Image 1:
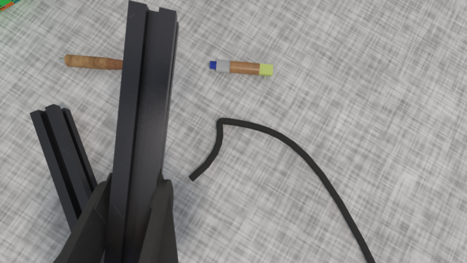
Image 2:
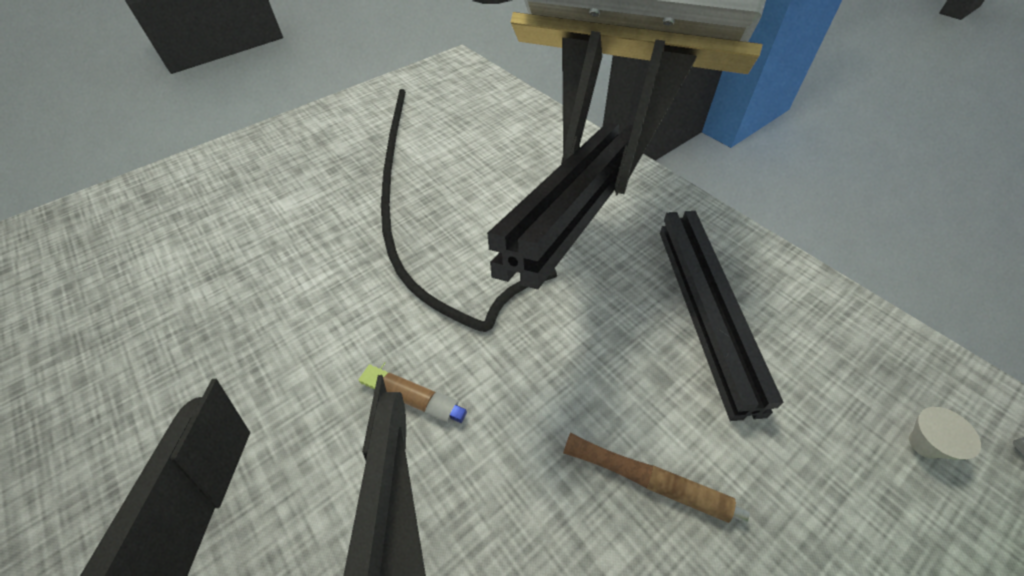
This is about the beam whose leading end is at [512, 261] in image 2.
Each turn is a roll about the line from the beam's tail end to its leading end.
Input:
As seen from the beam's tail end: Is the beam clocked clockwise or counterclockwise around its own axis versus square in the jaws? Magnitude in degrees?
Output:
Clockwise, 7°
